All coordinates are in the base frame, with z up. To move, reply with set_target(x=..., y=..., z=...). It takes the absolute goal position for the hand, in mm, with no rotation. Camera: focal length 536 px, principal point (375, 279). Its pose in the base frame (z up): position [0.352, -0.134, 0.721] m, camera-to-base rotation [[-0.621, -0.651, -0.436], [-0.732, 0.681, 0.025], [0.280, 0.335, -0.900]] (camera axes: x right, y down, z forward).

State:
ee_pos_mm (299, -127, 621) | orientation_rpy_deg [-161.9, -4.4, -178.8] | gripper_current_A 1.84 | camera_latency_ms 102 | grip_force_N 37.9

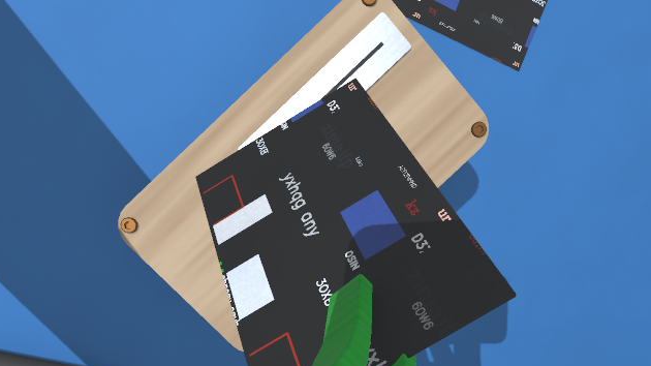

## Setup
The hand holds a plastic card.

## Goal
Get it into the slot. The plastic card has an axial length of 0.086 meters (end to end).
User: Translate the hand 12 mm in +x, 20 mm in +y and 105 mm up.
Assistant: set_target(x=311, y=-107, z=726)
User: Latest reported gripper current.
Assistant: 1.84 A
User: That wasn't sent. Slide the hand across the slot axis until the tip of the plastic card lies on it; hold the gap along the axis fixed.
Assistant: set_target(x=300, y=-148, z=621)
